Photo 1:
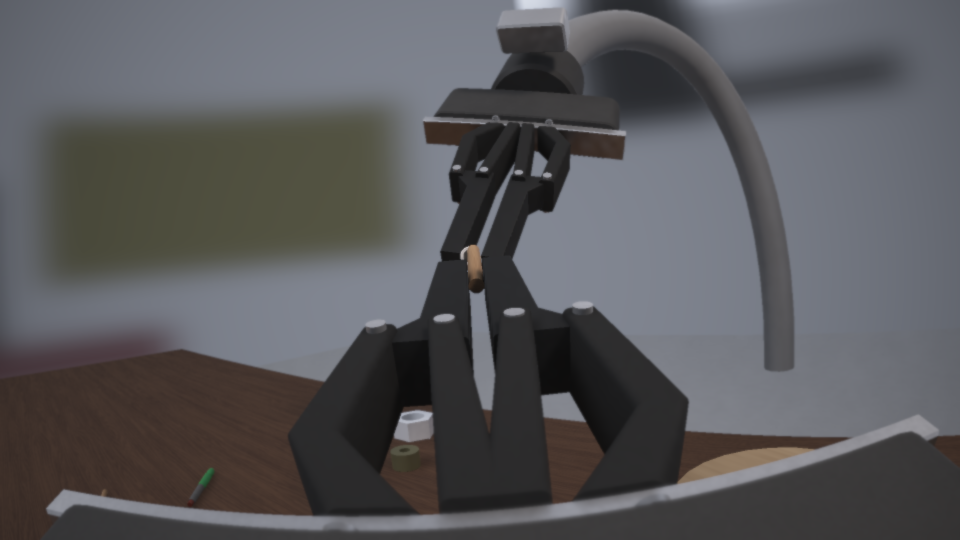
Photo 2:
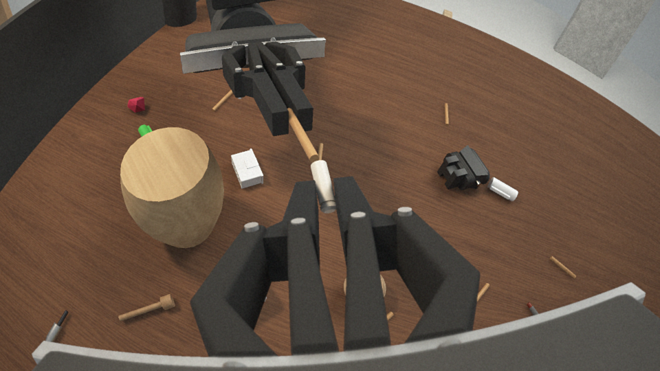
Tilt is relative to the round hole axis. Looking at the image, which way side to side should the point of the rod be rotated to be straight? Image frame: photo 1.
Right

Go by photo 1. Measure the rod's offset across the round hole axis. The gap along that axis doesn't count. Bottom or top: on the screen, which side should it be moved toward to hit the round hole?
bottom

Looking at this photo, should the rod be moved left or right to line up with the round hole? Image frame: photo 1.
It should be moved left.

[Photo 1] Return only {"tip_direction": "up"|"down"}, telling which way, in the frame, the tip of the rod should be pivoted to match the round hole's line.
{"tip_direction": "down"}
